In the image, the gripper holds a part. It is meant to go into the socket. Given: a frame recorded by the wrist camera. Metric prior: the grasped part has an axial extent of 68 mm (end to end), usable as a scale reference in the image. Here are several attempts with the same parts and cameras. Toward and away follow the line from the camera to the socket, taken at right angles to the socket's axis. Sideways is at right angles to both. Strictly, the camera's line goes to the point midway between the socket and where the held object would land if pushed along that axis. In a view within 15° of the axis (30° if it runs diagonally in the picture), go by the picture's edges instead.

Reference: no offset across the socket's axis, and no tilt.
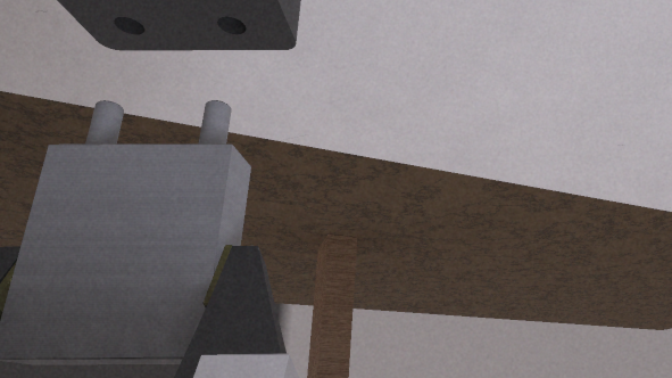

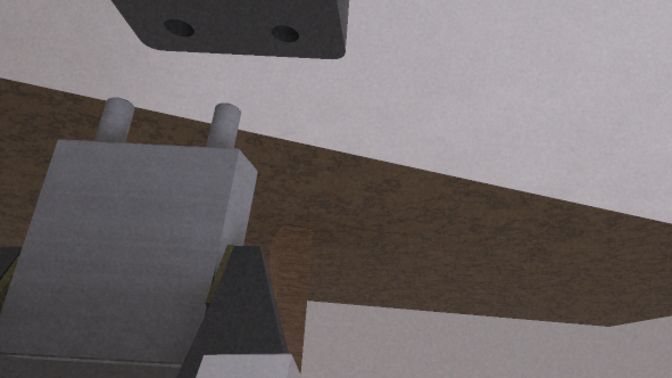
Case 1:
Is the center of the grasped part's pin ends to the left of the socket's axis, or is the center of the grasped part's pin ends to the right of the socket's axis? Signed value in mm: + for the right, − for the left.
-11.0
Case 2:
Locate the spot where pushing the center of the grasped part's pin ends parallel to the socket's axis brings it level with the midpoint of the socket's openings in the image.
x=189, y=30
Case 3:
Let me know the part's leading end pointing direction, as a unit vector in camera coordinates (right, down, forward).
[0.05, -0.94, 0.33]
